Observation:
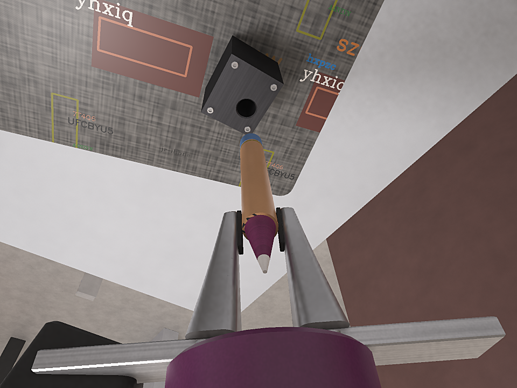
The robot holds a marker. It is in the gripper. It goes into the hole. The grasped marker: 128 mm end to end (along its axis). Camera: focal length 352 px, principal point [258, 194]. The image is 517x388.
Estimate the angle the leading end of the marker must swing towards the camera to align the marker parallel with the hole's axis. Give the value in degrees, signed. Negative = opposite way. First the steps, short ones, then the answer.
If it were straight, the marker would be seen about 30° from end-on
It's seen about 19° from end-on
Its rear end leans 30 - 19 = 11° towards the camera, so its leading end points away from the camera
Final answer: 11
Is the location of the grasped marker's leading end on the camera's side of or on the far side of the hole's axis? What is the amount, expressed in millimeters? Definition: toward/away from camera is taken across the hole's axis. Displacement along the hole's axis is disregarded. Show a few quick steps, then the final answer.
Leading end at [251, 143], hole at [246, 108]
Gap along the axis ≈ 54.5 mm
Pushed straight in, it lands at [248, 108]
Its miss has a component of 0.6 px towards the camera
Scale that way ≈ 1.22 px/mm
Offset = 0.6 / 1.22 = 0.5 mm
Final answer: 0.5 mm to the camera's side
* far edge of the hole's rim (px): [247, 117]
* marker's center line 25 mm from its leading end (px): [252, 157]
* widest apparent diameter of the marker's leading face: 19 px
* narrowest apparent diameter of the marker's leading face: 18 px
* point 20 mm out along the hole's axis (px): [247, 120]
